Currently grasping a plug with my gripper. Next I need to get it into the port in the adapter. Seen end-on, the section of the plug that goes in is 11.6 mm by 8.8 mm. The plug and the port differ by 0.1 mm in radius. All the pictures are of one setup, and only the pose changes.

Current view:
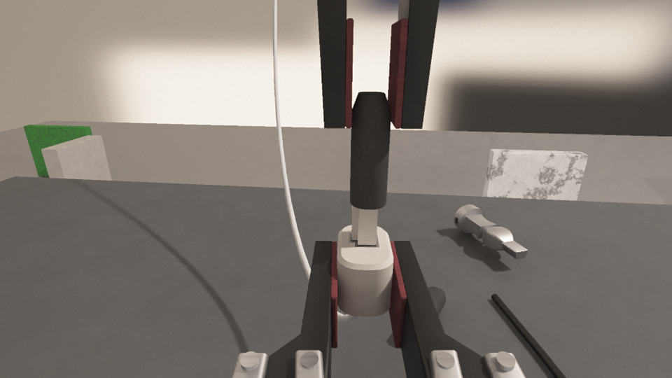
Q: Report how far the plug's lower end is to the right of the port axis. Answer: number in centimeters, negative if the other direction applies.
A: 0.00

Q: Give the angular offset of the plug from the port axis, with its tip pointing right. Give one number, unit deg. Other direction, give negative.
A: 0.0
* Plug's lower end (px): (366, 237)
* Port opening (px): (366, 238)
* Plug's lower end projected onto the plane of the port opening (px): (366, 238)

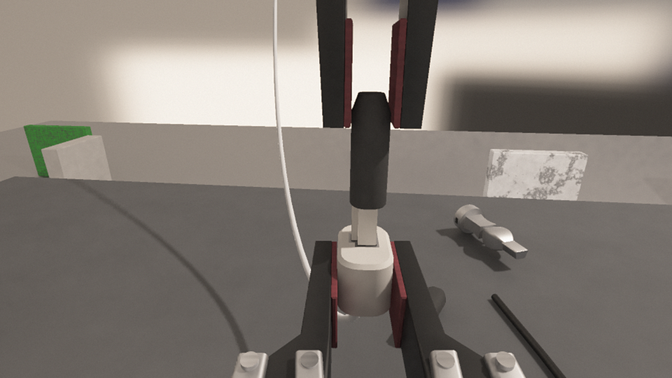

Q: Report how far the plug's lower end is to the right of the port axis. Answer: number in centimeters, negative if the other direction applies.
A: -0.01

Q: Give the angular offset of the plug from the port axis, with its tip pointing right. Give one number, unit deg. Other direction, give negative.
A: -0.1
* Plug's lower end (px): (366, 237)
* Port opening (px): (366, 238)
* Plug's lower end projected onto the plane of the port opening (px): (366, 238)

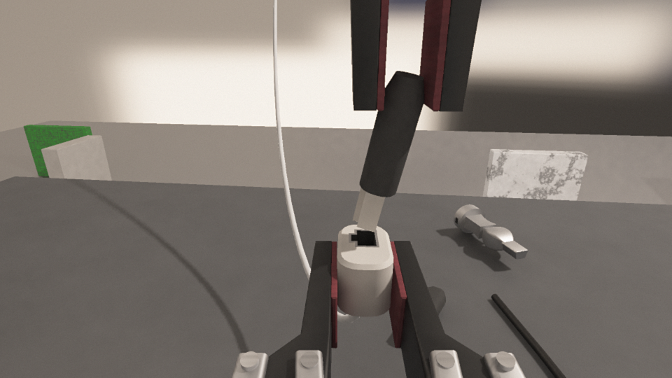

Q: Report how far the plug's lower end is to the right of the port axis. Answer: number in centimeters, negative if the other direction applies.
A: 0.05

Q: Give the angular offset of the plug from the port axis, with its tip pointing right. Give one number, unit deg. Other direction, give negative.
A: -11.6
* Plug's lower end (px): (368, 221)
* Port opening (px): (366, 238)
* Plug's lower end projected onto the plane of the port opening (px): (367, 240)

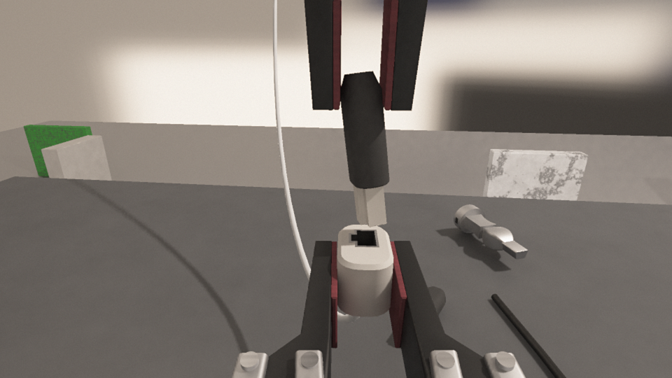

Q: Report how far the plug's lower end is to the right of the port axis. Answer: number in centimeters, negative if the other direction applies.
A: 0.23

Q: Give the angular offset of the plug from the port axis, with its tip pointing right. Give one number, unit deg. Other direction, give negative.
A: 7.5
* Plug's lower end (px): (373, 220)
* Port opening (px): (366, 238)
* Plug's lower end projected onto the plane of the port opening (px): (372, 236)
